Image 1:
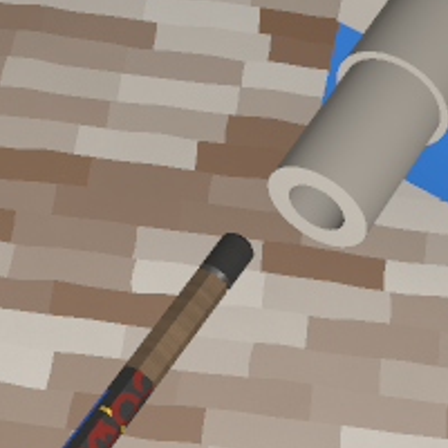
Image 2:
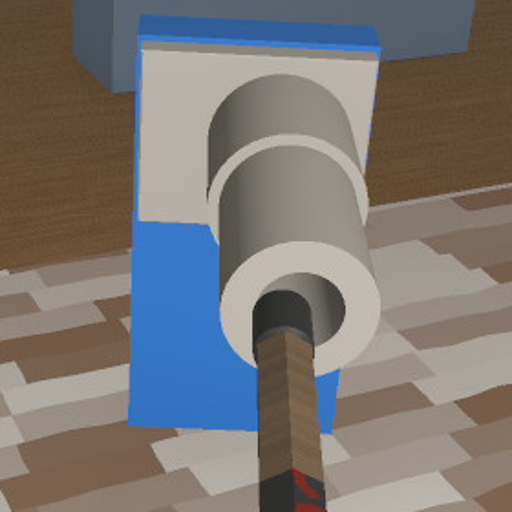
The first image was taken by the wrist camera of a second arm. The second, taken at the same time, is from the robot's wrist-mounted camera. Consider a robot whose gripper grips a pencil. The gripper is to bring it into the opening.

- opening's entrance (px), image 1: (316, 207)
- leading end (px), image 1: (240, 242)
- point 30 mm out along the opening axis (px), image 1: (244, 311)
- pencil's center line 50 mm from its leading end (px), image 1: (93, 439)
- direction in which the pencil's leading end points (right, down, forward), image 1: [0.55, -0.73, 0.39]
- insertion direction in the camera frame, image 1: [0.54, -0.74, 0.41]
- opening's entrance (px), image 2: (300, 311)
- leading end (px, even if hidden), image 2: (281, 310)
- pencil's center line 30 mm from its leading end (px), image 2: (289, 463)
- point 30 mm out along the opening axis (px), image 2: (315, 434)
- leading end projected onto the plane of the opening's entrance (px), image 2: (272, 219)
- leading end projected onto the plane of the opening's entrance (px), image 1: (303, 155)
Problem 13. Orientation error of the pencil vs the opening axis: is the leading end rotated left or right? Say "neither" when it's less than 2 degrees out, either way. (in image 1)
neither
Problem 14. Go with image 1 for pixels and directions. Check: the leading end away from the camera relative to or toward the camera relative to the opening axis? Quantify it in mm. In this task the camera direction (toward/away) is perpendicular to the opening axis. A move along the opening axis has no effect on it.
toward, 14 mm
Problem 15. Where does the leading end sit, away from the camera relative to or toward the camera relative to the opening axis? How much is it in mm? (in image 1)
toward, 14 mm
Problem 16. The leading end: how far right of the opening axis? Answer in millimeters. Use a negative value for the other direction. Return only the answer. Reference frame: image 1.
-8
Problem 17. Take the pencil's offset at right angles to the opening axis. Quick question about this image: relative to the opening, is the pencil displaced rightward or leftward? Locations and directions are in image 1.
It's displaced leftward.
